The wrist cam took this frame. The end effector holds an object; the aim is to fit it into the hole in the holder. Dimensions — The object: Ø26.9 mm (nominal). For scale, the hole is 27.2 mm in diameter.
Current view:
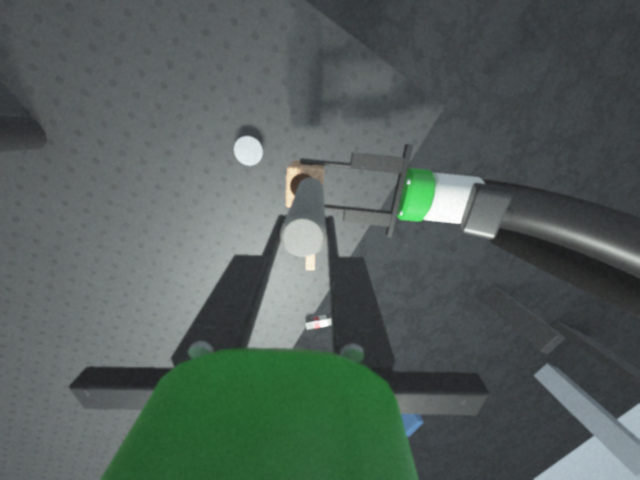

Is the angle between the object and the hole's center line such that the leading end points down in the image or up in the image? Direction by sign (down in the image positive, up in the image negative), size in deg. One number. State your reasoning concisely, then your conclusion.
Leading end at [310, 190]
50 mm back along its center line: [308, 203]
If it were straight, that would be at [308, 203]
The difference has a component of 0.0 px up in the image
At about 1.14 px/mm, that's 0.0 / 1.14 = 0.0 mm
Its rear end leans asin(0.0 / 50) = 0° that way
Final answer: 0
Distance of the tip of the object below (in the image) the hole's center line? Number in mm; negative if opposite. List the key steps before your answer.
Leading end at [310, 190], hole at [302, 186]
Gap along the axis ≈ 0.1 mm
Pushed straight in, it lands at [310, 190]
Its miss has a component of 3.6 px down in the image
Scale that way ≈ 0.95 px/mm
Offset = 3.6 / 0.95 = 3.8 mm
Final answer: 3.8
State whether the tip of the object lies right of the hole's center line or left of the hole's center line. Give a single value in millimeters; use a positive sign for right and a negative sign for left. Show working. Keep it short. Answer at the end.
Leading end at [310, 190], hole at [302, 186]
Gap along the axis ≈ 0.1 mm
Pushed straight in, it lands at [310, 190]
Its miss has a component of 8.1 px right
Scale that way ≈ 0.96 px/mm
Offset = 8.1 / 0.96 = 8.4 mm
Final answer: 8.4
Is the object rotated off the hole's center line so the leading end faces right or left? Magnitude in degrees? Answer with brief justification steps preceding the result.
Leading end at [310, 190]
50 mm back along its center line: [308, 203]
If it were straight, that would be at [308, 203]
The difference has a component of 0.0 px right
At about 1.17 px/mm, that's 0.0 / 1.17 = 0.0 mm
Its rear end leans asin(0.0 / 50) = 0° that way
Final answer: 0 degrees
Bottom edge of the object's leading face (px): [311, 200]
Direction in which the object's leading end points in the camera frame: [0.00, -0.40, 0.92]
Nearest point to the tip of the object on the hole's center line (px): [302, 186]
